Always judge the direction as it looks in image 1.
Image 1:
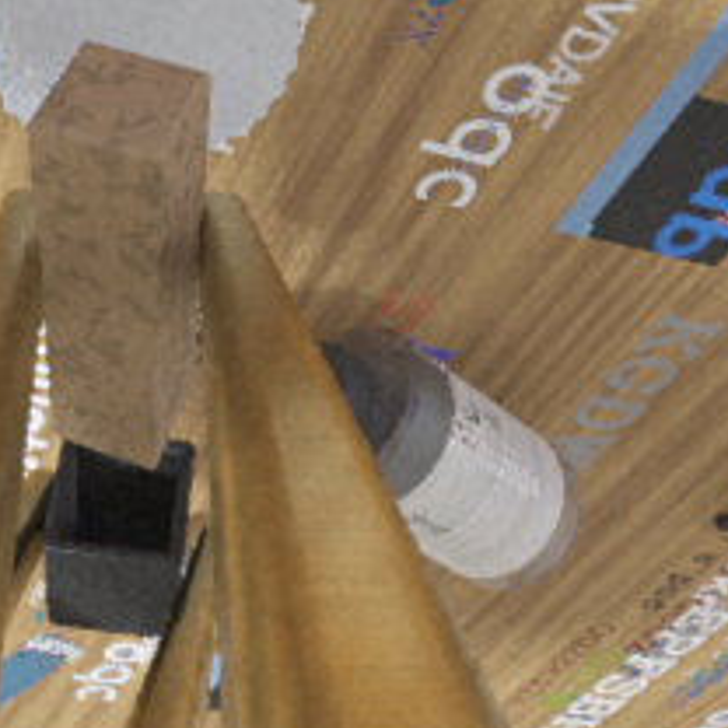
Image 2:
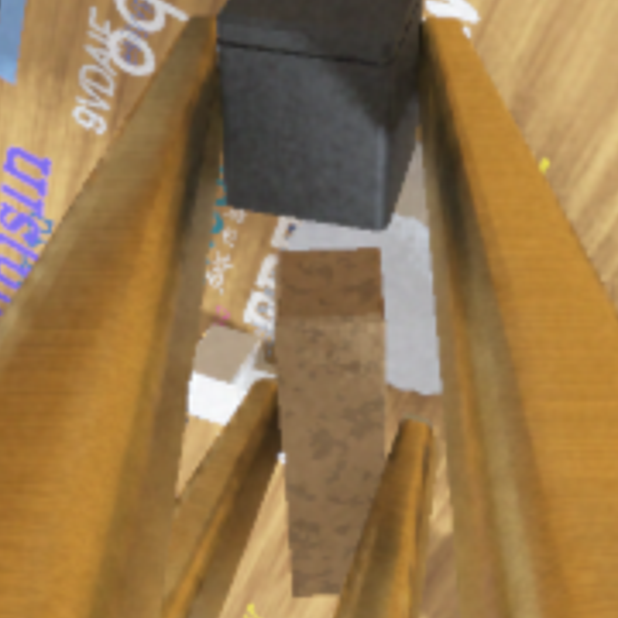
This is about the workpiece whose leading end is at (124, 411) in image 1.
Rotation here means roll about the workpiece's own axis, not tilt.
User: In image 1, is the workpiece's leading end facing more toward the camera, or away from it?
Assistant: away

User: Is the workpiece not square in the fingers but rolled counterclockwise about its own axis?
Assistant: no

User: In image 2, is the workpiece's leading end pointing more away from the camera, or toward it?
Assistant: toward
